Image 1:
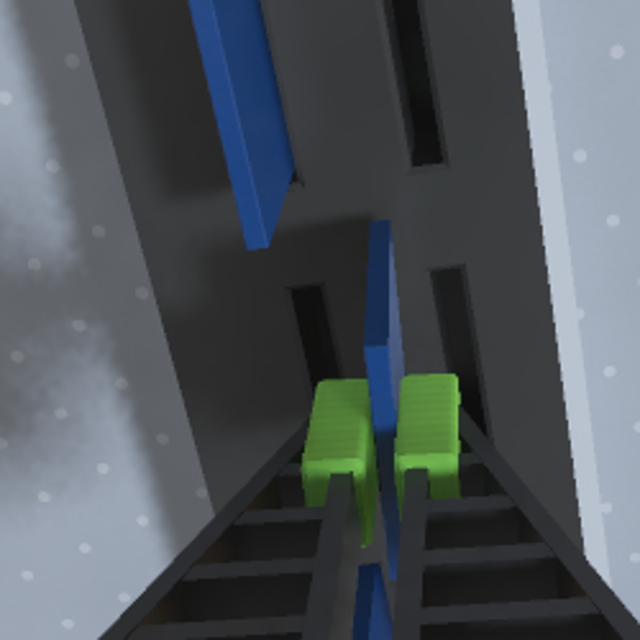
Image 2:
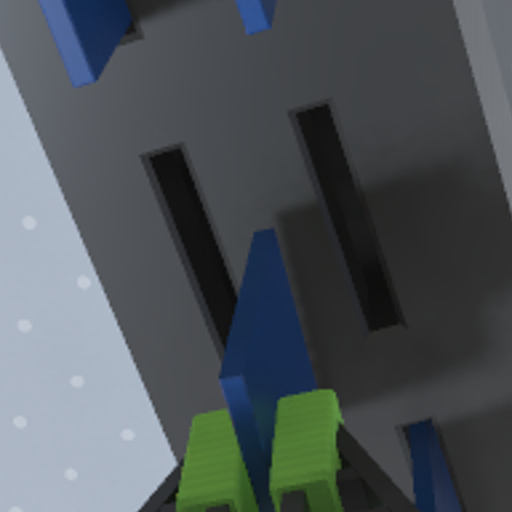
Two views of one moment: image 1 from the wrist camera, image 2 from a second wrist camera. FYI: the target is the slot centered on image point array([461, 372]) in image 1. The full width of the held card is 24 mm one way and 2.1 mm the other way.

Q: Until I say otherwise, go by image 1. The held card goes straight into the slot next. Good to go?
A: Not yet. Swing the held card's back end 2 deg left, pivoting on its leading end. Twist it 5 deg counterclockwise, as seen from its back end. Shift the held card 8 mm right and 7 mm away from the camera. Then slide it straight in.
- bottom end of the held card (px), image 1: (390, 323)
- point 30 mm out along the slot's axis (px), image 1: (461, 516)
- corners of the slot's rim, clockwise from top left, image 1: (429, 273), (460, 269), (492, 464), (463, 468)
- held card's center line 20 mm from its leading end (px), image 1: (389, 406)
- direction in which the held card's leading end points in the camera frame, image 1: [-0.08, -0.43, 0.90]
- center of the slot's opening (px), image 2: (207, 265)
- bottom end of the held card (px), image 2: (292, 332)
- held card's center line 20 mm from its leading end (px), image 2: (277, 428)
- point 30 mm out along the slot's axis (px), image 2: (177, 397)
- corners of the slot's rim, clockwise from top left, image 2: (147, 159), (180, 149), (262, 365), (232, 374)
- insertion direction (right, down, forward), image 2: [-0.04, -0.45, 0.89]
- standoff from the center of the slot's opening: 3 mm
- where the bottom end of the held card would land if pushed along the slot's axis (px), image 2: (293, 321)
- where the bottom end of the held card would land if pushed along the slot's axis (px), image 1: (391, 311)
